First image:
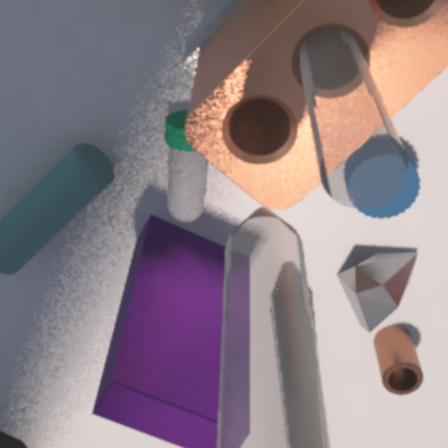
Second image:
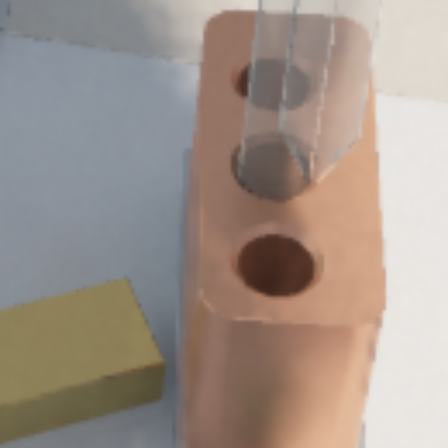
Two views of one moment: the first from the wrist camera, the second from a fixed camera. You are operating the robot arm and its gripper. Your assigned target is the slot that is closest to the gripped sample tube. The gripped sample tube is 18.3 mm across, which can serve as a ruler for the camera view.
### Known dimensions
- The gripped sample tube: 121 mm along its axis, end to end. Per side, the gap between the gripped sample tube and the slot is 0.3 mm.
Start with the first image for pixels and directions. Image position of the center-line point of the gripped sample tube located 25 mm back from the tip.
(265, 272)
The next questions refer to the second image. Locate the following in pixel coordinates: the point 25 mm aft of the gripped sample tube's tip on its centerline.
(324, 97)
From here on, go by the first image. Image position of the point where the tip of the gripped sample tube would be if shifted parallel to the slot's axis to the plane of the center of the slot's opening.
(260, 150)
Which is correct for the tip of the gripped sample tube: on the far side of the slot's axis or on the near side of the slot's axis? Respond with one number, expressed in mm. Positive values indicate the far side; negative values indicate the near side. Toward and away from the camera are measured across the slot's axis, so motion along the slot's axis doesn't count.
6.7
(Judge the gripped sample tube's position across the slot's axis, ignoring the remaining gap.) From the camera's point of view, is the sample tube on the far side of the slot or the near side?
The far side
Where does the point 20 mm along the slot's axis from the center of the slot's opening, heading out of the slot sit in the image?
(260, 161)
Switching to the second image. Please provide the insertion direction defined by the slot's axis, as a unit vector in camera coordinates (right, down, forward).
[-0.05, 0.74, 0.67]
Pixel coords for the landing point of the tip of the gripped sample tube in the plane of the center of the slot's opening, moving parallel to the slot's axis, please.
(297, 276)
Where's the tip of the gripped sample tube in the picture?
(313, 174)
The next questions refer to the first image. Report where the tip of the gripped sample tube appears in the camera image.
(262, 214)
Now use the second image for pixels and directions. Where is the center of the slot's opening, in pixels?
(277, 259)
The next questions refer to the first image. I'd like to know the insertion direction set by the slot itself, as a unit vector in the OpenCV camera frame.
[-0.03, -0.37, 0.93]
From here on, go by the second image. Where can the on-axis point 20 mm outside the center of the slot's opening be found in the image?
(284, 205)
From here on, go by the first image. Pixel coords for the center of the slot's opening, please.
(259, 130)
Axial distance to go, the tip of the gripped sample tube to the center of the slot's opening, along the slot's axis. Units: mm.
36.8 mm
